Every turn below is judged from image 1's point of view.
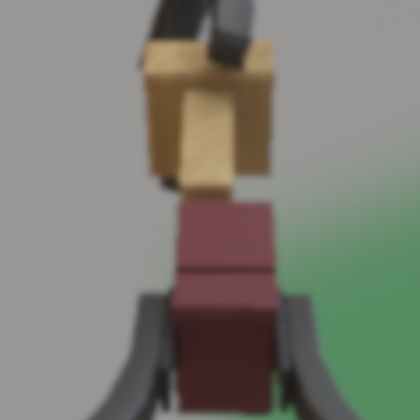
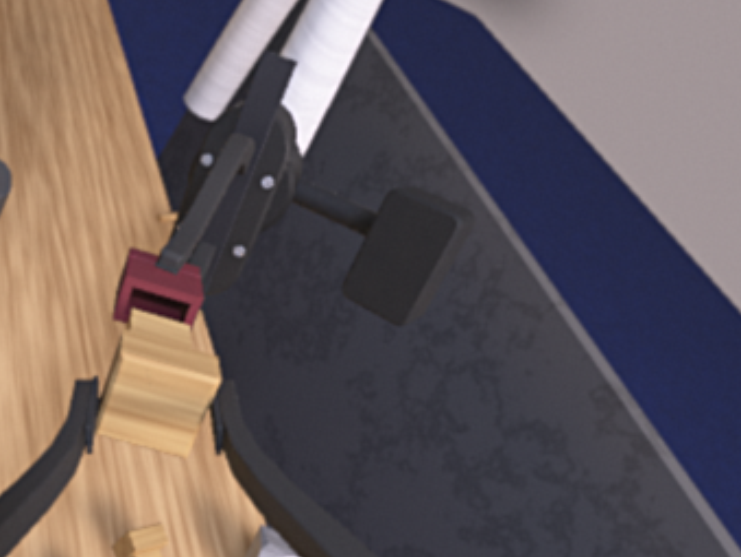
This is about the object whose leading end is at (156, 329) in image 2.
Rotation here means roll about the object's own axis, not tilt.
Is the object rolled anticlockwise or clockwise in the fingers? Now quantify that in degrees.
18 degrees anticlockwise

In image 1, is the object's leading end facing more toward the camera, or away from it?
toward
